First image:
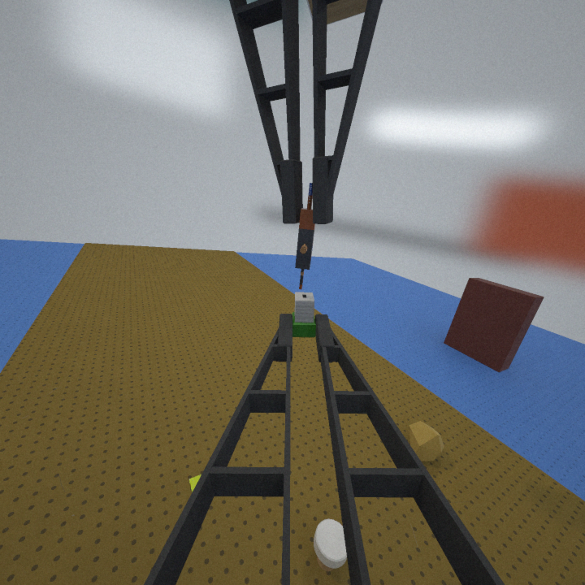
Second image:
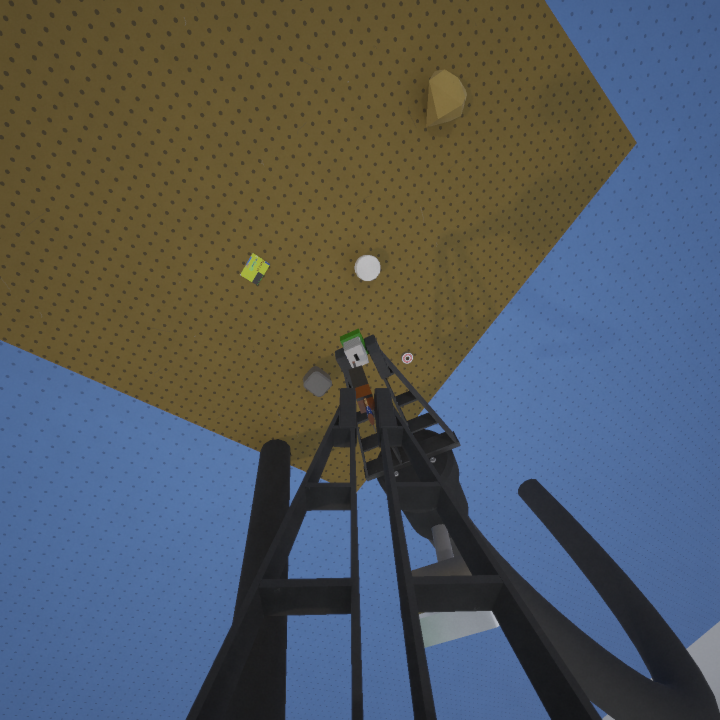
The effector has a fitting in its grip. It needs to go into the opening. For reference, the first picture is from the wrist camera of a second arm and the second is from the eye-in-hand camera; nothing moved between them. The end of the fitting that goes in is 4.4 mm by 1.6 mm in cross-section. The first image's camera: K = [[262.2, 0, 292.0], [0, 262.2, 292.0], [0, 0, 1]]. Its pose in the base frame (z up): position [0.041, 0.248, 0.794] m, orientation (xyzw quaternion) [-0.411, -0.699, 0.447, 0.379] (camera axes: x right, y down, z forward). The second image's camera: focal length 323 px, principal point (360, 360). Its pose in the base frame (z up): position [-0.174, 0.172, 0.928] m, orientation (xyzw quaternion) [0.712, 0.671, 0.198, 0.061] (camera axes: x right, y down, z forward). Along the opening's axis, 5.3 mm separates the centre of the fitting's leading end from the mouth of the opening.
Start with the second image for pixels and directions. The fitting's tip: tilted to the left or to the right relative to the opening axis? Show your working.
Tip at (354, 364)
50 mm back along its center line: (368, 409)
If it were straight, that would be at (361, 412)
The difference has a component of 7.2 px to the right
At about 2.12 px/mm, that's 7.2 / 2.12 = 3.4 mm
Its tail end leans asin(3.4 / 50) = 4° that way, so its tip points to the left
Answer: left
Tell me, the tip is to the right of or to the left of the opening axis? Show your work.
Tip at (354, 364), opening at (356, 357)
Gap along the axis ≈ 5.3 mm
Pushed straight in, it lands at (353, 360)
Its miss has a component of 3.4 px to the left
Scale that way ≈ 1.6 px/mm
Offset = 3.4 / 1.6 = 2.1 mm
Answer: left
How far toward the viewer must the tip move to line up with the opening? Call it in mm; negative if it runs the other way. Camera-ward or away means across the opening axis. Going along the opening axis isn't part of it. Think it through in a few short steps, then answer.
The second image: tip at (354, 364), opening at (356, 357)
The first image: tip at (300, 288), opening at (304, 296)
Let g be the gap along the axis, d the offset away from the second image's camera, and s the offset to the right in the second image
s ≈ -2.1 mm
In the second image it looks 3.8 mm out along the axis: 0.44 g + 0.9 d + 0.01 s = 3.8
In the first image it looks 4.5 mm out along the axis: 0.93 g - 0.36 d - 0.07 s = 4.5
Solving: g = 5.3 mm, d = 1.6 mm
Answer: 1.6
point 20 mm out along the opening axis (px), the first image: (305, 263)
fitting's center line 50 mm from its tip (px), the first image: (310, 198)
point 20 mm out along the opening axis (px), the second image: (359, 372)
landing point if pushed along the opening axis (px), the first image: (300, 296)
